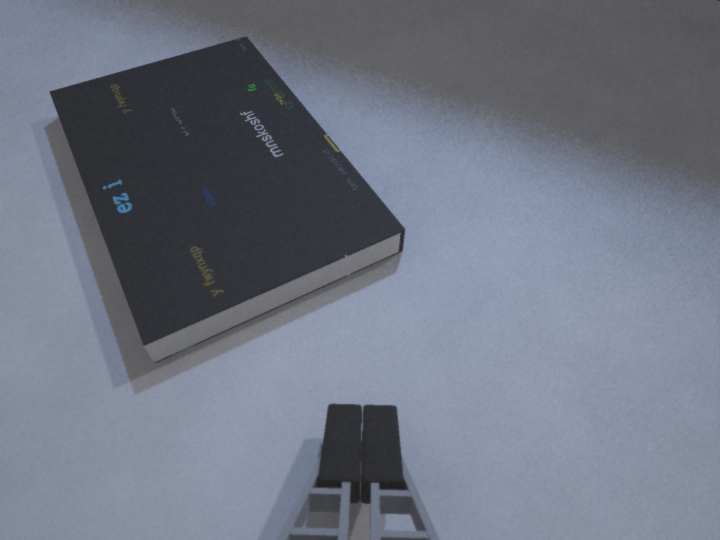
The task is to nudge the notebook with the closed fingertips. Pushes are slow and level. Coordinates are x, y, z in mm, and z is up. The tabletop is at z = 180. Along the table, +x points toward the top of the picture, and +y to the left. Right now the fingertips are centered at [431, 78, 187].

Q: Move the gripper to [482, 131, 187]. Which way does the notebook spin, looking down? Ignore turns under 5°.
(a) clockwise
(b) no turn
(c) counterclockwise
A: a
